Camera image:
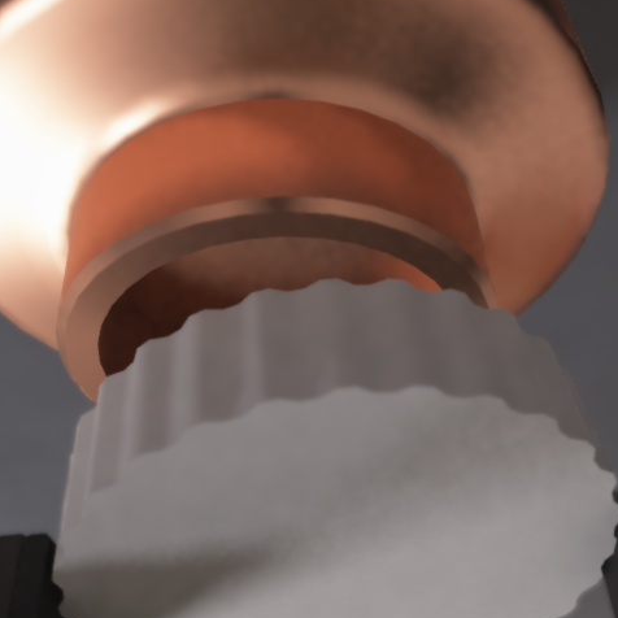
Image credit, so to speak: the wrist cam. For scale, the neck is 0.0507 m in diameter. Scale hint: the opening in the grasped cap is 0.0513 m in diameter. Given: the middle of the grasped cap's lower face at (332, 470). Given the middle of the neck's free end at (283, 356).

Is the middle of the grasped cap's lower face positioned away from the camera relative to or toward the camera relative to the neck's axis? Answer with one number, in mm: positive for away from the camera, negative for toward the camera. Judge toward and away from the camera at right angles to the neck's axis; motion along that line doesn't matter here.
4

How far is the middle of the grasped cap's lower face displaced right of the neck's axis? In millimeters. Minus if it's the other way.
5

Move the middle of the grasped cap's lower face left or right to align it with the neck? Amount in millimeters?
Left, 5 mm

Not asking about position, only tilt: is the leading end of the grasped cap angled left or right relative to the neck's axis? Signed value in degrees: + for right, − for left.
-3

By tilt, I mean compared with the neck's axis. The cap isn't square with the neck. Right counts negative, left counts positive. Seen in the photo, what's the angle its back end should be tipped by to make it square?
3°

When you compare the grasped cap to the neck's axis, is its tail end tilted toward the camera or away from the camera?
Toward

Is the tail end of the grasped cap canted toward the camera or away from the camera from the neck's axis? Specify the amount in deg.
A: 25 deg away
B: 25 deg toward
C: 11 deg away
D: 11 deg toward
D

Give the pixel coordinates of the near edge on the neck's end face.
(270, 212)

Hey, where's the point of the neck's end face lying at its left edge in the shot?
(70, 369)

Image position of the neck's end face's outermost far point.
(292, 454)

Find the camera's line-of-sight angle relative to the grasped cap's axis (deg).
53 deg

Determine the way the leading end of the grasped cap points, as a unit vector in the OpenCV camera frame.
[-0.13, -0.64, 0.76]

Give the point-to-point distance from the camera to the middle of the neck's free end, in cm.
10.0 cm

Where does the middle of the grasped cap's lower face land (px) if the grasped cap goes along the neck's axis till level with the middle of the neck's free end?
(325, 371)

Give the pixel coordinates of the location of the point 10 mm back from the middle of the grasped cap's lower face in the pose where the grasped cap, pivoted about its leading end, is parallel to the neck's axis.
(339, 559)
